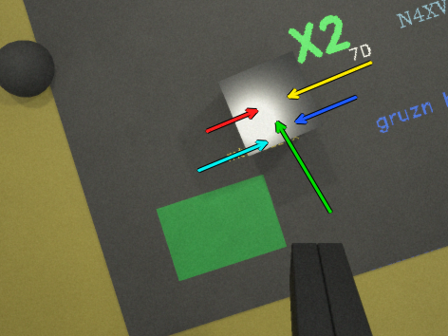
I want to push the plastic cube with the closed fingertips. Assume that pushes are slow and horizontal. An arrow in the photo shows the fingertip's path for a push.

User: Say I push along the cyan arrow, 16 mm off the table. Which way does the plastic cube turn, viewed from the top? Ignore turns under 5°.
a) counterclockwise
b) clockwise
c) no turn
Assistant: a
